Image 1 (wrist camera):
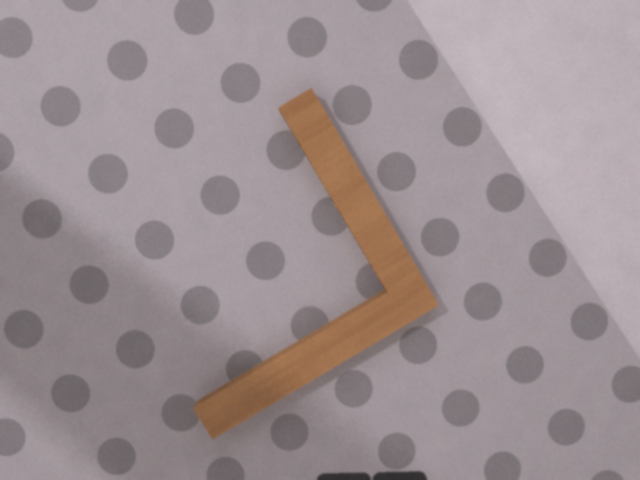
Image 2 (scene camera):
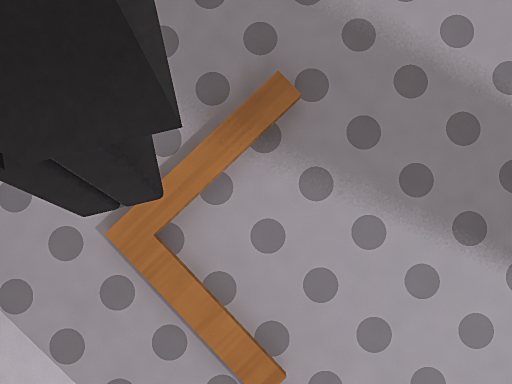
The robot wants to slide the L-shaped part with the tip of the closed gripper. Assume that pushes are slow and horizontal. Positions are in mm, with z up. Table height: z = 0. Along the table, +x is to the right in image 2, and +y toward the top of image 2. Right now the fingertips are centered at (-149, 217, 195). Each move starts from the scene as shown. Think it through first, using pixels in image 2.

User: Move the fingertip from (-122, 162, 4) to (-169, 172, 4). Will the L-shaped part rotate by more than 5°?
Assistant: Center of mass: (206, 231)
Path: (253, 308) to (168, 289)
Looking along the push, its line passes 36 mm left of the center of mass.
Pushing on the left turns it clockwise.
Answer: Yes.

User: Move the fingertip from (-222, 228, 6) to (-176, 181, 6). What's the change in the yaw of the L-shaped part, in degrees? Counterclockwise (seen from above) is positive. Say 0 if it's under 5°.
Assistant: Center of mass: (206, 231)
Path: (73, 187) to (154, 272)
Looking along the push, its line passes 36 mm right of the center of mass.
Pushing on the right turns it counterclockwise.
Answer: 24

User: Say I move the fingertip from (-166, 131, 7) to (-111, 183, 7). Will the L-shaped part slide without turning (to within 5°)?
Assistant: Center of mass: (206, 231)
Path: (172, 366) to (272, 270)
Looking along the push, its line passes 41 mm right of the center of mass.
Pushing on the right turns it counterclockwise.
Answer: No.
